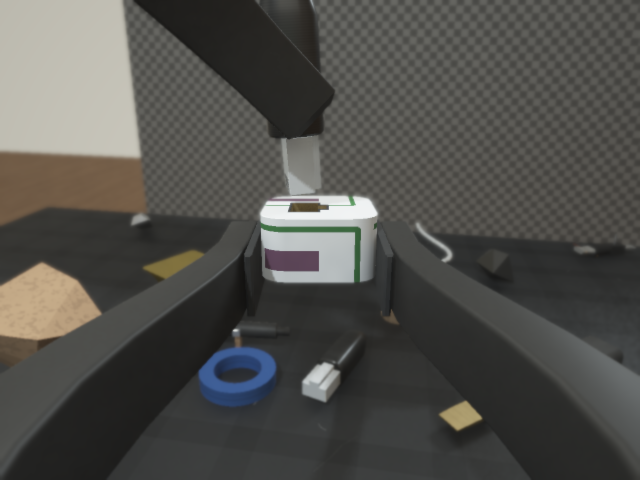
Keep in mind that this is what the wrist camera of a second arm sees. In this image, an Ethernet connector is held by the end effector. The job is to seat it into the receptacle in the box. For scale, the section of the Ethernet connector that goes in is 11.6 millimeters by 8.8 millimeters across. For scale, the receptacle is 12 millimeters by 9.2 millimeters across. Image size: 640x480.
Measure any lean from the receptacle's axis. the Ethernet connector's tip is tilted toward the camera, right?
no

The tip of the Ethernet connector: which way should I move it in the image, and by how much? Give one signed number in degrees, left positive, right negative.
4°

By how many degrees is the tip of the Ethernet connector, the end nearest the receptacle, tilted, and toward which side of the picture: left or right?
4° to the right

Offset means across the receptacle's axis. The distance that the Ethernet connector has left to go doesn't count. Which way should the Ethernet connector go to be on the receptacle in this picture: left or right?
right

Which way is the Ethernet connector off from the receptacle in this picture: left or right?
left

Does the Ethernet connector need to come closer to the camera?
Yes.
